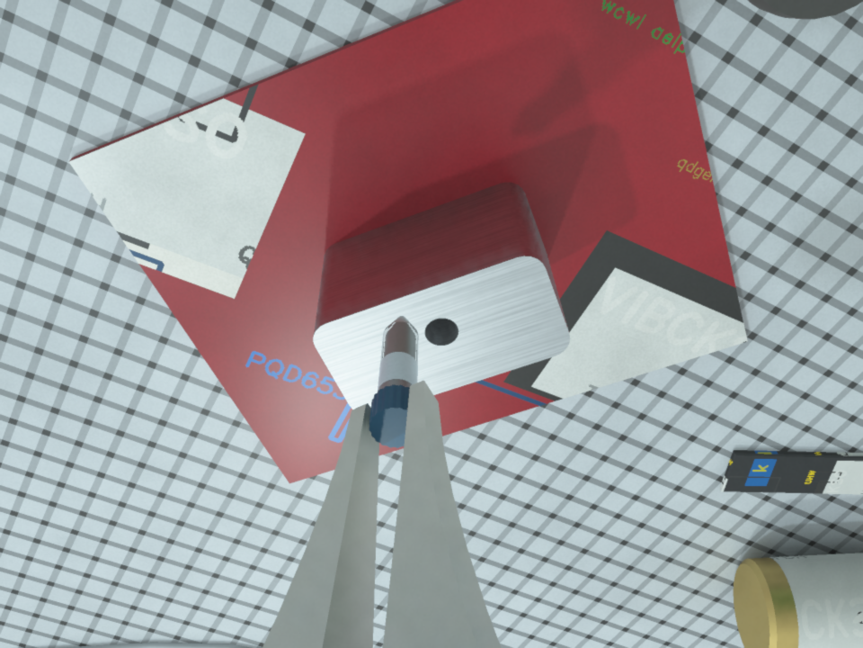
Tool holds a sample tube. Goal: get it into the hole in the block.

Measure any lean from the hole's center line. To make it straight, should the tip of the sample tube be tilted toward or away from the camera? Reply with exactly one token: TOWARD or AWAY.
TOWARD
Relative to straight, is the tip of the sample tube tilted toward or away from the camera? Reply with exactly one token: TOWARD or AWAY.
AWAY
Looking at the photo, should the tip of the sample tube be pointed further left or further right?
It should be pointed further left.
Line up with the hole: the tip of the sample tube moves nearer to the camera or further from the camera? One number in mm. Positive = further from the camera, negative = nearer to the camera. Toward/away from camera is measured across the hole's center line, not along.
15
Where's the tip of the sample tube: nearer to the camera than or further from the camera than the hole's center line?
nearer
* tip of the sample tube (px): (401, 319)
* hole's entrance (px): (441, 332)
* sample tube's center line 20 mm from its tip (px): (398, 365)
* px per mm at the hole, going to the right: 3.6
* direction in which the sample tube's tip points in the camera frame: [0.01, -0.54, 0.84]
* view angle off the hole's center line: 36°
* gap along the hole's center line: 15 mm
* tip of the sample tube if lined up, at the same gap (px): (444, 365)
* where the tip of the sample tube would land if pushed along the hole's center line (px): (401, 287)
